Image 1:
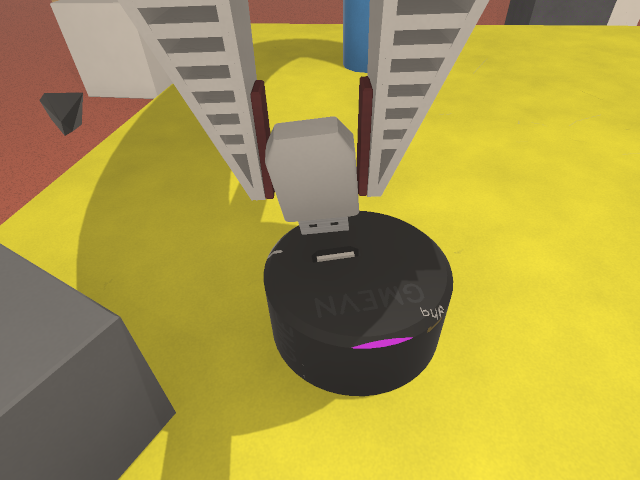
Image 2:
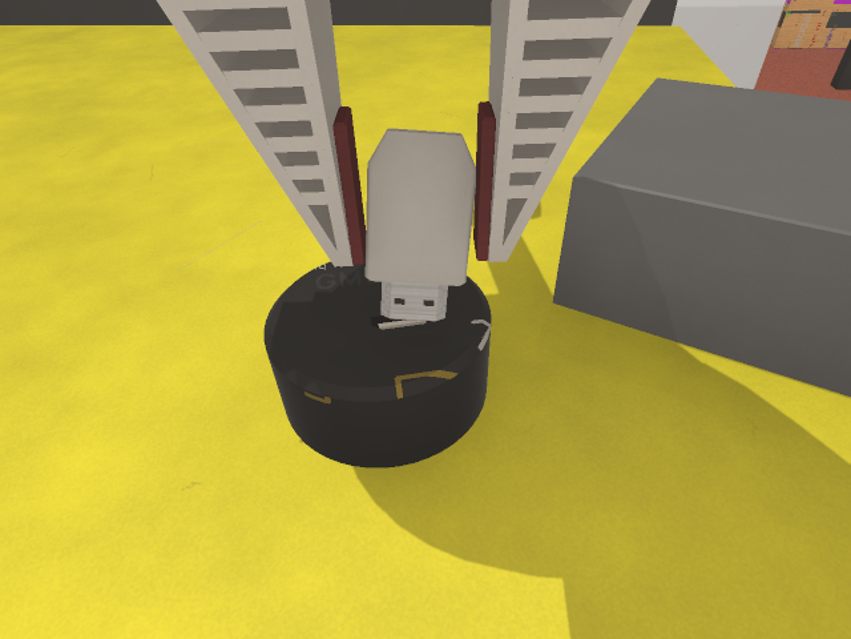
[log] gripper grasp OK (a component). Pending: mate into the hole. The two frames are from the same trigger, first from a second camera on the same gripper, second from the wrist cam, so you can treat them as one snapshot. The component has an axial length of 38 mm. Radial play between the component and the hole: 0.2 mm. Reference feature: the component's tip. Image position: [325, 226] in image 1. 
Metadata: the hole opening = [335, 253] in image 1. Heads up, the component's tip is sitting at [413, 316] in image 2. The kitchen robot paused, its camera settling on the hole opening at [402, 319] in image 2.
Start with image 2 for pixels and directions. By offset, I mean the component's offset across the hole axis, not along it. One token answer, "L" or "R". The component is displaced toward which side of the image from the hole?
R
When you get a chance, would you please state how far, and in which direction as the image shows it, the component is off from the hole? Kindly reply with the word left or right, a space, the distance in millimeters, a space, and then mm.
right 2.5 mm
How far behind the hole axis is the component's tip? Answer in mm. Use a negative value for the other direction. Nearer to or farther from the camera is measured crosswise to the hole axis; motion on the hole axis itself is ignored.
-5.9
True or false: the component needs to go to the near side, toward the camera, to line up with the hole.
False
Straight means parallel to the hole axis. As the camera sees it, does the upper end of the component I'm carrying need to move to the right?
No
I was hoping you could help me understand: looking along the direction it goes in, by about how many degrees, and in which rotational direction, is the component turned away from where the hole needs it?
9° clockwise
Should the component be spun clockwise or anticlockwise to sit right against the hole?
anticlockwise
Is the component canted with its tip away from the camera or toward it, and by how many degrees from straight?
Tip toward the camera, 16°
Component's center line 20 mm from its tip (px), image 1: [316, 182]
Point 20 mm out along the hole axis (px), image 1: [335, 198]
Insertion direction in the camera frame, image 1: [0.03, 0.75, 0.66]
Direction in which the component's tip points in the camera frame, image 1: [0.12, 0.54, 0.83]
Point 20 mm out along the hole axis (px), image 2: [396, 246]
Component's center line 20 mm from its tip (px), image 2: [418, 226]
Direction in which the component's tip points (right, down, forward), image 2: [-0.07, 0.91, 0.42]
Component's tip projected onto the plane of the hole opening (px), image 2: [414, 335]
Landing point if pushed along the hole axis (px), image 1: [325, 241]
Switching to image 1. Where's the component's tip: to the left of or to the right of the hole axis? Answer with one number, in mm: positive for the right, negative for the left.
-3.0
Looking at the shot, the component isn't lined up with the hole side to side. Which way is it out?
Left
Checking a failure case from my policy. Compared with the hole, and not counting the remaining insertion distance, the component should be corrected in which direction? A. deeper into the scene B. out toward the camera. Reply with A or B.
B
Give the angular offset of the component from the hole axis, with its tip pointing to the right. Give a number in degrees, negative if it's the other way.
5
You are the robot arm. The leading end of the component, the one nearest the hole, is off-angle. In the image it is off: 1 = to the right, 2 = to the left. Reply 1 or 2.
1
